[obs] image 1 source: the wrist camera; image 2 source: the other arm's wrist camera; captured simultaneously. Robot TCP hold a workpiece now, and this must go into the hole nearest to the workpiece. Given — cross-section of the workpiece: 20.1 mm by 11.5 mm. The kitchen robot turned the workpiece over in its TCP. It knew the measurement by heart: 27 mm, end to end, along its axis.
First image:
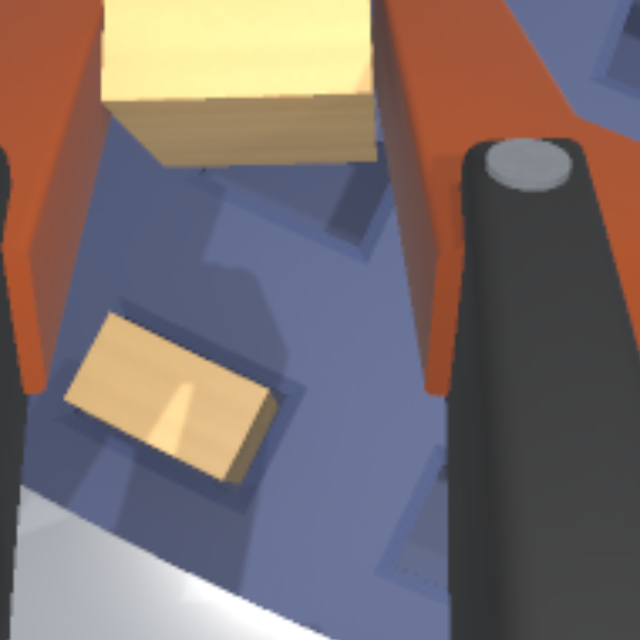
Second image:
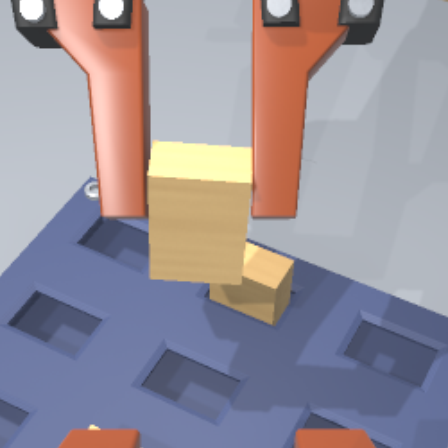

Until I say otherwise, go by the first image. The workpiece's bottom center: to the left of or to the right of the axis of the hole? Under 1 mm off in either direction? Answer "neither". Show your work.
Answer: Bottom at (269, 106), hole at (301, 161)
Gap along the axis ≈ 38.5 mm
Pushed straight in, it lands at (283, 204)
Its miss has a component of 22.5 px to the left
Scale that way ≈ 7.88 px/mm
Offset = 22.5 / 7.88 = 2.9 mm
Final answer: Left

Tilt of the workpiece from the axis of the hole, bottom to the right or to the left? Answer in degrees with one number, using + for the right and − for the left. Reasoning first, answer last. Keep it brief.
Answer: Bottom at (269, 106)
20 mm back along its center line: (245, 47)
If it were straight, that would be at (257, 24)
The difference has a component of 15.0 px to the left
At about 12.52 px/mm, that's 15.0 / 12.52 = 1.2 mm
Its back end leans asin(1.2 / 20) = 3° that way, so its bottom points to the right
Final answer: 3

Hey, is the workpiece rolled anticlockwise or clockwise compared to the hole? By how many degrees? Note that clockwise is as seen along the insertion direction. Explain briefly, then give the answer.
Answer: Across its bottom, its midline runs from (166, 108) to (374, 102)
Matched to the hole, that would run from (177, 64) to (365, 148)
So it's rolled about 26° anticlockwise
Final answer: 26° anticlockwise

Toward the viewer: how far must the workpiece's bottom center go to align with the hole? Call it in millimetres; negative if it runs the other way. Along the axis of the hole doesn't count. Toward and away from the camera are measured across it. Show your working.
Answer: The first image: bottom at (269, 106), hole at (301, 161)
The second image: bottom at (197, 264), hole at (190, 380)
Let g be the gap along the axis, d the offset away from the first image's camera, and s the offset to the right in the first image
s ≈ -2.9 mm
In the first image it looks 5.5 mm out along the axis: 0.28 g + 0.96 d + 0.03 s = 5.5
In the second image it looks 26.0 mm out along the axis: 0.56 g - 0.83 d + 0.01 s = 26.0
Solving: g = 38.5 mm, d = -5.4 mm
Final answer: -5.4

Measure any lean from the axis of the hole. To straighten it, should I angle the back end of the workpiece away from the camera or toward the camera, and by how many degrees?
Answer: Away from the camera, 5 degrees

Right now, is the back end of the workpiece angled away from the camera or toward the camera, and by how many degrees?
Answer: Toward the camera, 5 degrees

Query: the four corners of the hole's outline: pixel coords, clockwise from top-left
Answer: (247, 80), (404, 149), (359, 245), (199, 172)

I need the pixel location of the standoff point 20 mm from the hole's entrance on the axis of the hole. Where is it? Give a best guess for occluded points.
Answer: (298, 111)

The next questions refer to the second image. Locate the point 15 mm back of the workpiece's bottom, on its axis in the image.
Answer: (199, 210)

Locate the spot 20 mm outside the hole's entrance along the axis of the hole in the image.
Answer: (188, 334)

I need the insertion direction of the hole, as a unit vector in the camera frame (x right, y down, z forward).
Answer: [-0.02, 0.52, 0.85]

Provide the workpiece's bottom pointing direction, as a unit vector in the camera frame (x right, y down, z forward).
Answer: [-0.07, 0.60, 0.80]

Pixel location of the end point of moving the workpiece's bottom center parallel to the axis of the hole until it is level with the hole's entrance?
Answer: (200, 363)
